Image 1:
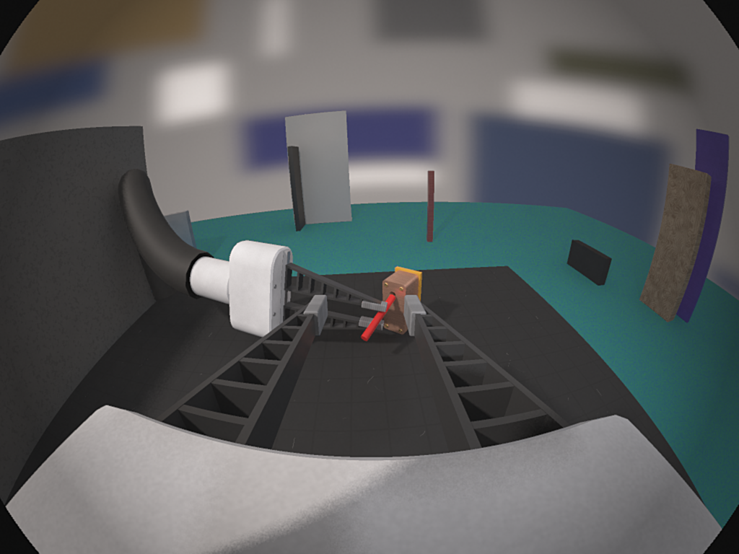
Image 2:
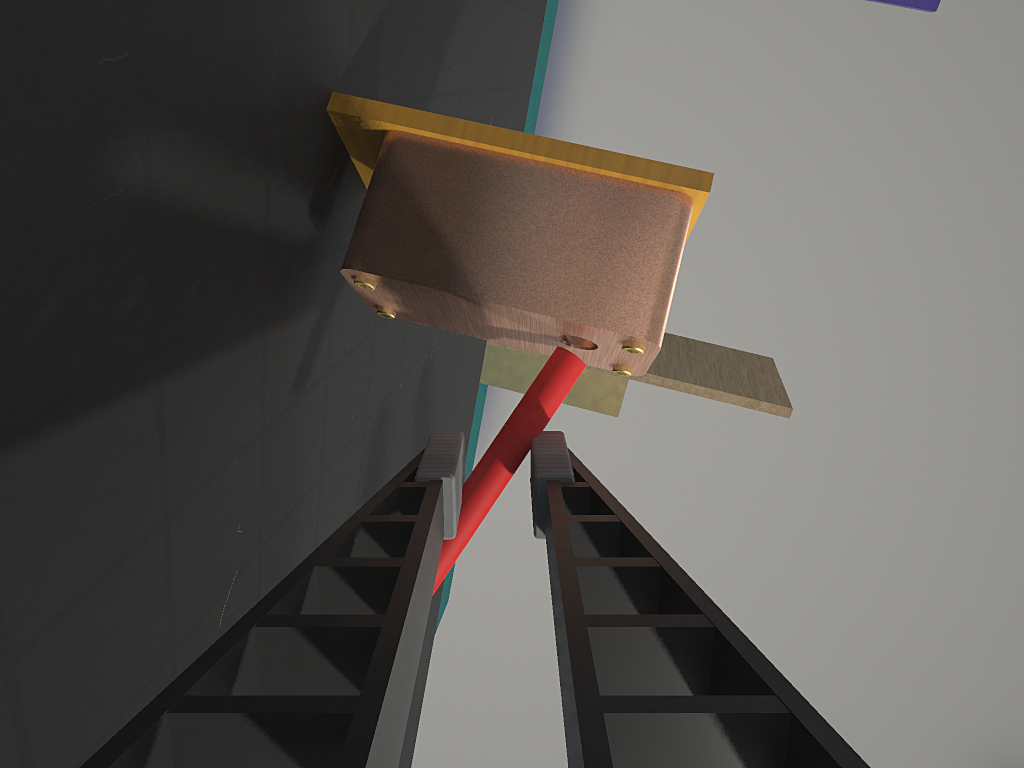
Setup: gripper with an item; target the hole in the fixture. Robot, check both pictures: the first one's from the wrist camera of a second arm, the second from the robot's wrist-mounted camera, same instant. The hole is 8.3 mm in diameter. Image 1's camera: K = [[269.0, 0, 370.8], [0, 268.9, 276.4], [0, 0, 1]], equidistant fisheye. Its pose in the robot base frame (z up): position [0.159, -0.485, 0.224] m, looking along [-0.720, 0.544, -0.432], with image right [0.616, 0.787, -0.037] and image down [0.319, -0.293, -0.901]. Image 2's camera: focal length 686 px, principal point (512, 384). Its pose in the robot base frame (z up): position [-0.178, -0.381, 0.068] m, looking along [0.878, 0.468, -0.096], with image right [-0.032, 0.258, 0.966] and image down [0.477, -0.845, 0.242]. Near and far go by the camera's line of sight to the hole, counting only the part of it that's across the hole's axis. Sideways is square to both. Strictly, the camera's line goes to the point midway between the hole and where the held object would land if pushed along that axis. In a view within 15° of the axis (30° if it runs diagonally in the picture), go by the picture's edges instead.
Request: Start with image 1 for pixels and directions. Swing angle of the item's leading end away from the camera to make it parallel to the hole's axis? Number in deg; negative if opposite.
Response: 14
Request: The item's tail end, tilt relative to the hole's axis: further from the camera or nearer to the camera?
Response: Further
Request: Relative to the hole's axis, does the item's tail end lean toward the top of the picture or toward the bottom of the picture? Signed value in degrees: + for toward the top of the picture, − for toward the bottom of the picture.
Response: -14
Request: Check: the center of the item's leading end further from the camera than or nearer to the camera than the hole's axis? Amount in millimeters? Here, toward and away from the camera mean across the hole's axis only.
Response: Nearer, 1 mm
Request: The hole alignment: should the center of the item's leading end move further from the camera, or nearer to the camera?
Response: Further
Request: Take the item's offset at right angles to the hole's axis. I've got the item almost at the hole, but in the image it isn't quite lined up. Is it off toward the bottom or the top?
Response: bottom
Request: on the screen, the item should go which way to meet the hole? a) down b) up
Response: b
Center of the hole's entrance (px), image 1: (392, 295)
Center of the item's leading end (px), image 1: (392, 297)
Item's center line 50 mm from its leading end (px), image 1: (370, 328)
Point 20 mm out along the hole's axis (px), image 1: (383, 302)
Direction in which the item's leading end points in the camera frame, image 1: [0.51, -0.65, 0.56]
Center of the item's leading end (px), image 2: (571, 356)
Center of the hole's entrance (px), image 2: (577, 342)
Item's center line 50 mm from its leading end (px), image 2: (444, 544)
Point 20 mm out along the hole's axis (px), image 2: (555, 428)
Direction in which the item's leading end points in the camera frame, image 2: [0.56, -0.82, 0.13]
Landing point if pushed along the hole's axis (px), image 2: (574, 344)
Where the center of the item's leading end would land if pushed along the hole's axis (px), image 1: (393, 295)
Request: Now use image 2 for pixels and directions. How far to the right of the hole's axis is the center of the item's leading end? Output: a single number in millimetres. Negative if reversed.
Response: -1
